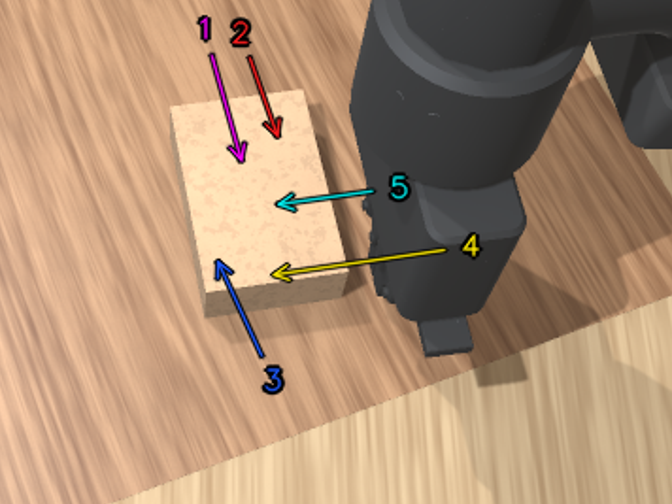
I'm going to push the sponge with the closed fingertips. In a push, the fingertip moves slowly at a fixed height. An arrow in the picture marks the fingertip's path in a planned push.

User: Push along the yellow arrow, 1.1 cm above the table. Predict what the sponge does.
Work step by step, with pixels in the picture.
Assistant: The push goes from (445, 249) to (273, 274).
In the picture, it goes mostly left.
The center of mass is at (254, 201).
The push's line passes below the center of mass.
Pushing left, below the center of mass, turns it clockwise.
Answer: It slides, and turns clockwise by about 30° (seen from above).
